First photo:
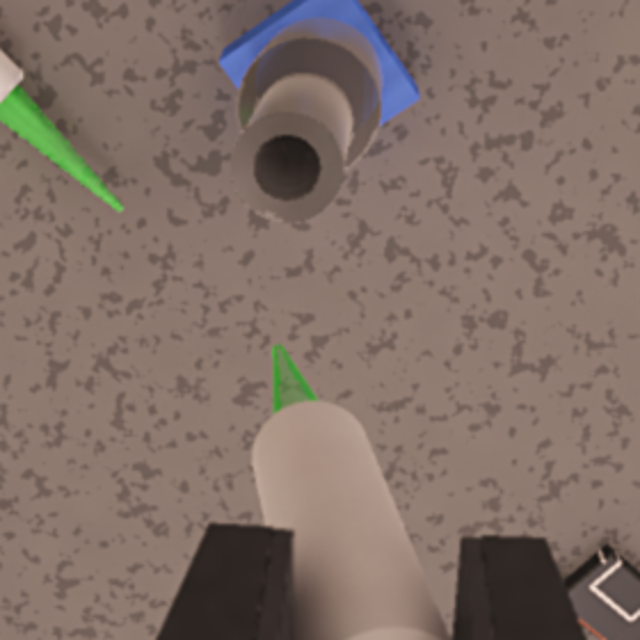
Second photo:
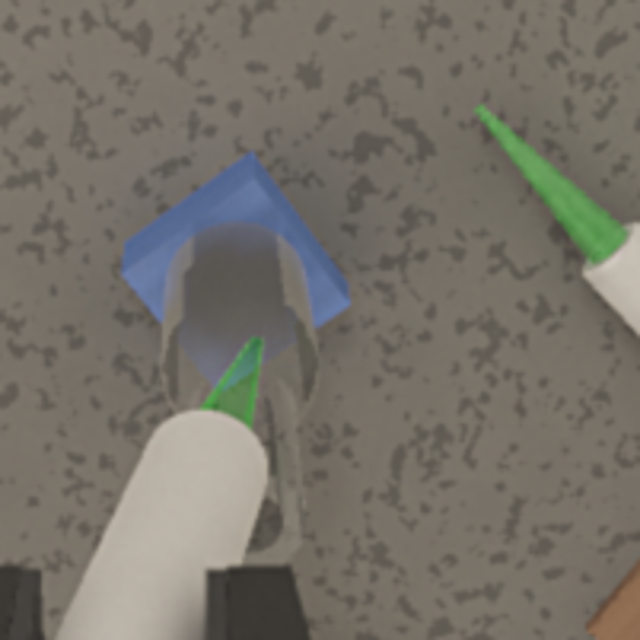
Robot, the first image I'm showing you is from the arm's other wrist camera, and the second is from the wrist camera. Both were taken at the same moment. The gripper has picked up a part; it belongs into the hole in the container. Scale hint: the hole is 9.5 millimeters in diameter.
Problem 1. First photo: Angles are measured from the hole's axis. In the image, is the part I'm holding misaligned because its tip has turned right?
No

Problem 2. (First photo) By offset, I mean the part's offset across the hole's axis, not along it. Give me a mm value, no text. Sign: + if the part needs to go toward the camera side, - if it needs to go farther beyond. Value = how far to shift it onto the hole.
26.5

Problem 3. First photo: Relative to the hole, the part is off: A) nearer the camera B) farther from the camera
B
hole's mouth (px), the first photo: x=287, y=167
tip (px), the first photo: x=278, y=349
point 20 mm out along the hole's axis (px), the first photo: x=275, y=199
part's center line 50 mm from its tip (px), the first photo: x=325, y=501
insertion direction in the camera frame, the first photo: [0.01, -0.34, 0.94]
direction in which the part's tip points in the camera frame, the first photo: [-0.17, -0.35, 0.92]
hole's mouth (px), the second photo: x=249, y=523
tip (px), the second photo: x=256, y=342
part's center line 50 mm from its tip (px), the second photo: x=185, y=518
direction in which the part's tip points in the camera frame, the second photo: [0.18, -0.43, 0.88]
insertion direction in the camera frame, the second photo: [0.00, -0.44, 0.90]
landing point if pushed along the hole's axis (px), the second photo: x=256, y=341
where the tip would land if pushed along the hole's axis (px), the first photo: x=278, y=348
